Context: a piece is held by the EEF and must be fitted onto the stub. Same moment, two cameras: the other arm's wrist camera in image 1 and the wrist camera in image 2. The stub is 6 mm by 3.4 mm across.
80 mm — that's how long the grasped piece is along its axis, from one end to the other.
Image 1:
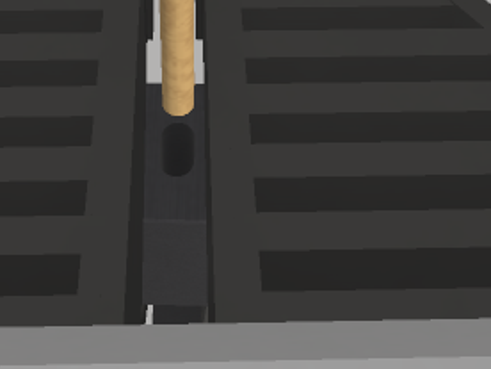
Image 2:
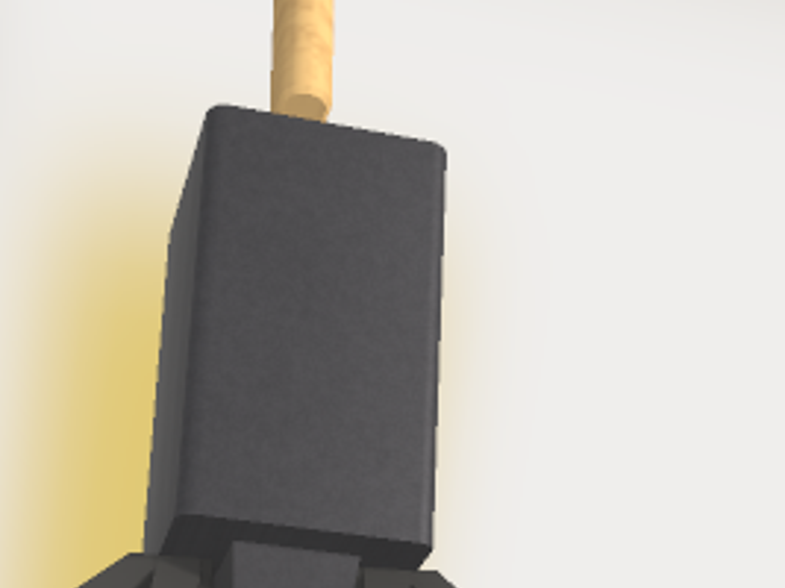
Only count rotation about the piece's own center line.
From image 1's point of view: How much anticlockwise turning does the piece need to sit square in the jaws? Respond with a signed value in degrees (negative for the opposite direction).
-11
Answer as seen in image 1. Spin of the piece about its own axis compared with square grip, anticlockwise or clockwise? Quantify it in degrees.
11 deg anticlockwise
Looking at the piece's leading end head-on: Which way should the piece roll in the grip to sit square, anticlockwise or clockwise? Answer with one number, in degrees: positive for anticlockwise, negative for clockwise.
-11
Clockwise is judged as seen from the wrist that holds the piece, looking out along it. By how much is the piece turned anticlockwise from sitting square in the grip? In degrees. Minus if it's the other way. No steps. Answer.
-11
